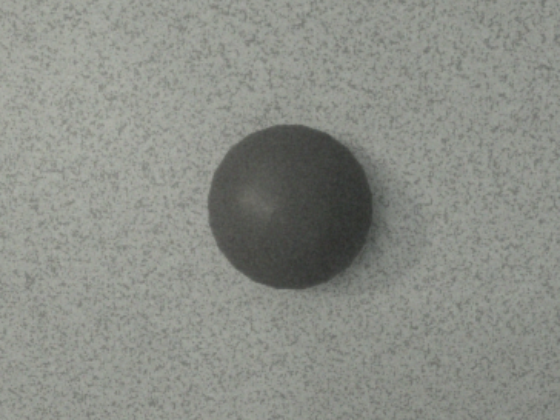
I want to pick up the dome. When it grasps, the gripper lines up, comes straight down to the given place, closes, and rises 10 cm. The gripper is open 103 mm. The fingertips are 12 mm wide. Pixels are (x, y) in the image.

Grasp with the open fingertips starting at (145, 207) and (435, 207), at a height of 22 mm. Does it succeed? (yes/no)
no
